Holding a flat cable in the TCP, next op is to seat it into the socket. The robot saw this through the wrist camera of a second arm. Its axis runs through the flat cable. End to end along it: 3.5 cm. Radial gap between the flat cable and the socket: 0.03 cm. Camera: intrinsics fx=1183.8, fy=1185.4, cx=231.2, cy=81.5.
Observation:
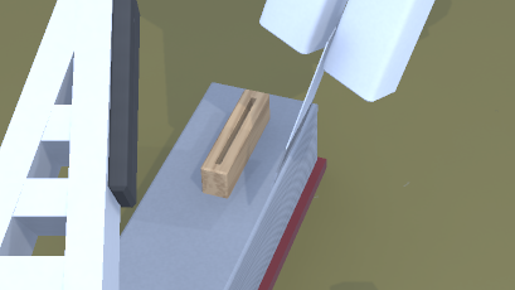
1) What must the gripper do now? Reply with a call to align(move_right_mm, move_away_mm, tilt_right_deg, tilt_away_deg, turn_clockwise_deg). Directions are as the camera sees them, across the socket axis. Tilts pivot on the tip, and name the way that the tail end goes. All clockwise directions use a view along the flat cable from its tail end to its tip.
align(-10.0, 13.1, -18, -6, 2)

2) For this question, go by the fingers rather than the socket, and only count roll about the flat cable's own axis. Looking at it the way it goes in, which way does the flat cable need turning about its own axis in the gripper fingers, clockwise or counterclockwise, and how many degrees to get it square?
24° clockwise

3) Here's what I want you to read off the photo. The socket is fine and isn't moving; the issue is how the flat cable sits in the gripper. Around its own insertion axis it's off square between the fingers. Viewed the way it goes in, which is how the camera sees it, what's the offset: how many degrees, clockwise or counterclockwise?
24 degrees counterclockwise

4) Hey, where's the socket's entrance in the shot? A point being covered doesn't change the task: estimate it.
(236, 128)

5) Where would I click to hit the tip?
(285, 160)

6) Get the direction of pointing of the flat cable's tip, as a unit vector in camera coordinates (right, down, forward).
[-0.28, 0.81, 0.52]

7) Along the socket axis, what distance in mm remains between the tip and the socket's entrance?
2.6 mm

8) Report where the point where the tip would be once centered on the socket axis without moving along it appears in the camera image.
(235, 119)

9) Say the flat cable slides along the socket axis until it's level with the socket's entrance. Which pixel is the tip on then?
(285, 170)
